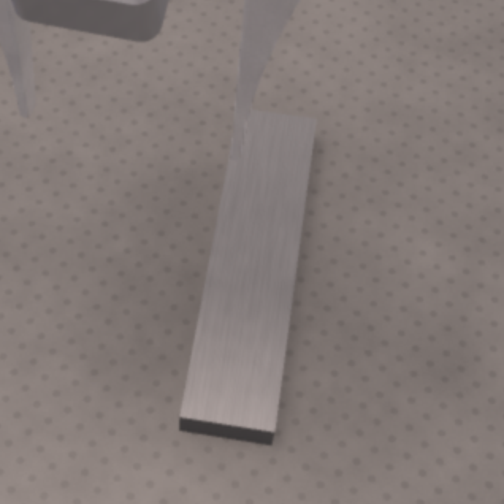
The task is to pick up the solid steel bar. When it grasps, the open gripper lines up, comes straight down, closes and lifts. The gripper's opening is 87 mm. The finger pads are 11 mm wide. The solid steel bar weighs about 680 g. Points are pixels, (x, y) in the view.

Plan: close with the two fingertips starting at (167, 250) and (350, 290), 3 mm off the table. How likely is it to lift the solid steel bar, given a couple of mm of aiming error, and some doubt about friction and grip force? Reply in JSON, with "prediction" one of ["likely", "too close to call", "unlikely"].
{"prediction": "likely"}
